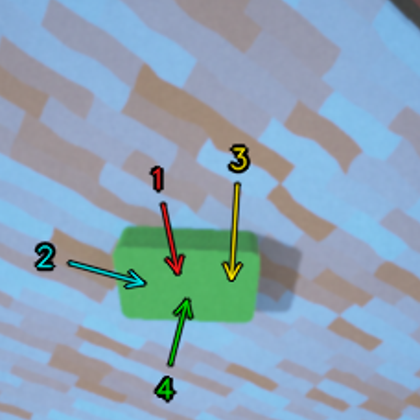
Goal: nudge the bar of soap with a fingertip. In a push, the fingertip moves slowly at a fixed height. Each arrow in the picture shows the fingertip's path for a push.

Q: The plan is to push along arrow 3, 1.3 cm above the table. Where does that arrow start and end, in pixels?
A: From (237, 184) to (231, 278)

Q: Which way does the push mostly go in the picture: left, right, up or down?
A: down

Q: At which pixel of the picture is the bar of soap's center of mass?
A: (189, 276)

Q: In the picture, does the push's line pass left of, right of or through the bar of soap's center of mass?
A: Right of it

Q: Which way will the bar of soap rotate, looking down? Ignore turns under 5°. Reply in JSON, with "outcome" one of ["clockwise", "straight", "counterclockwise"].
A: {"outcome": "clockwise"}
